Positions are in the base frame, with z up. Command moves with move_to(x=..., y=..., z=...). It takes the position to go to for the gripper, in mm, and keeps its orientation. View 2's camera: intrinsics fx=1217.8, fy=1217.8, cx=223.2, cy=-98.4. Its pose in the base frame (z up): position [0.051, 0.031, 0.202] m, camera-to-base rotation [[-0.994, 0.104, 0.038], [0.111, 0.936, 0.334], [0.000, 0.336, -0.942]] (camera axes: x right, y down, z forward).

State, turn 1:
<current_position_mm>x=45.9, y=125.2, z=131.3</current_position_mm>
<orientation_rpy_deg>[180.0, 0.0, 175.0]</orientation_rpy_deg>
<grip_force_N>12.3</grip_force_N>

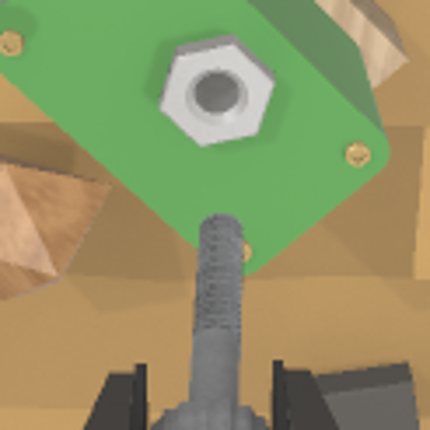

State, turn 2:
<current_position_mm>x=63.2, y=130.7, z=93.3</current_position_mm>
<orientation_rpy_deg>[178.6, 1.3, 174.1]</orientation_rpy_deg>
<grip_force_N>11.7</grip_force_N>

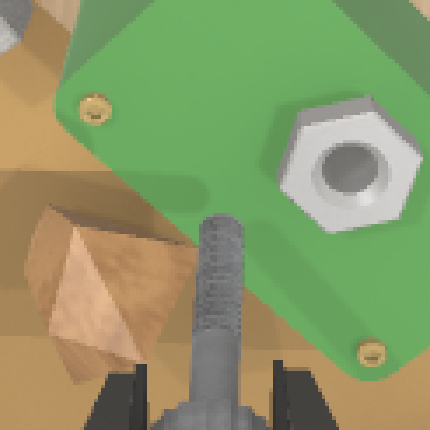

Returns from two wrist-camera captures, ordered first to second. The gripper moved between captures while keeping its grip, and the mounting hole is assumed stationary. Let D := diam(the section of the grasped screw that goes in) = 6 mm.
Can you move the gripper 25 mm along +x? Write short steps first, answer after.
Now at x=63.2, y=130.7, z=93.3
Move by x=25.0, y=0.0, z=0.0
x: 63.2 + 25.0 = 88.2
y: 130.7 + 0.0 = 130.7
z: 93.3 + 0.0 = 93.3
Answer: move_to(x=88.2, y=130.7, z=93.3)

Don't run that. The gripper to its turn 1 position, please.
move_to(x=45.9, y=125.2, z=131.3)

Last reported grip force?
11.7 N
